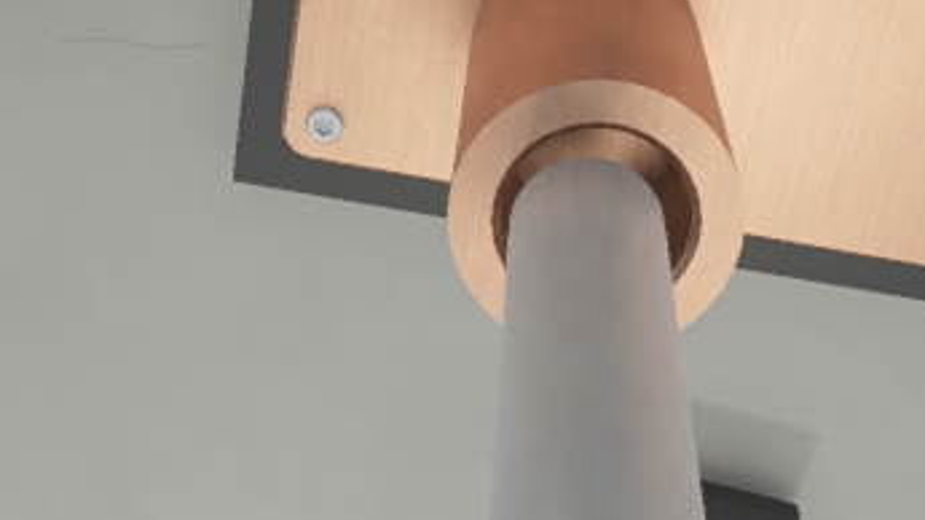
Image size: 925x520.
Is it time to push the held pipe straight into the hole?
Yes. It's lined up and straight, so slide it straight in.
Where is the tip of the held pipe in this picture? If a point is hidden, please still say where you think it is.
[586, 230]
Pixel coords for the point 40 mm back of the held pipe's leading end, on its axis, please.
[593, 434]
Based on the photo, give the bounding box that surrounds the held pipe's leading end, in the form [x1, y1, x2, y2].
[509, 157, 663, 300]
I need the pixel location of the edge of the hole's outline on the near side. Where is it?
[591, 131]
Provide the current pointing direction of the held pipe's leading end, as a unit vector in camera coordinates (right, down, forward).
[-0.03, -0.45, 0.89]
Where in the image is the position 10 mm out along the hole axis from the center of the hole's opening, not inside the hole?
[599, 265]
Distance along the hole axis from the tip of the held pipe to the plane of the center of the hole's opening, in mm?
0.2 mm
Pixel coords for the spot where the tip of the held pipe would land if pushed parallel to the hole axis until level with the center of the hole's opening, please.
[586, 229]
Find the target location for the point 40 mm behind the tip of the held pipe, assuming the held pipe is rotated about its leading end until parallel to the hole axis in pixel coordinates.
[597, 437]
